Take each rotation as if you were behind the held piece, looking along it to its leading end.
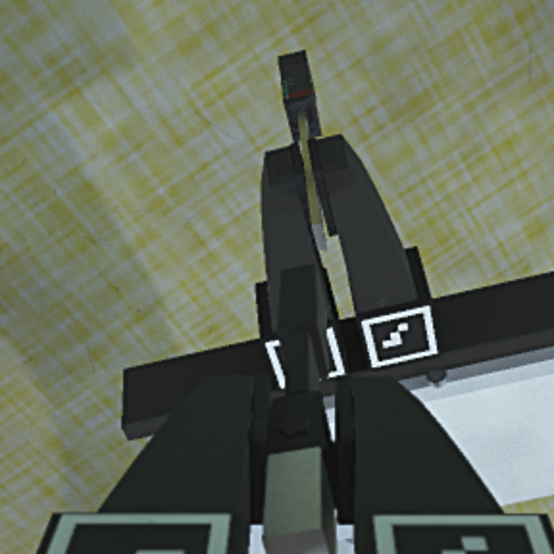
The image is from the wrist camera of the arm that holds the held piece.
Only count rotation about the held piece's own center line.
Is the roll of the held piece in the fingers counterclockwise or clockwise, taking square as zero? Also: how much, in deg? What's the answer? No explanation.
counterclockwise, 12°
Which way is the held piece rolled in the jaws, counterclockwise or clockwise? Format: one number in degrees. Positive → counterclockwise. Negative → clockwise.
12
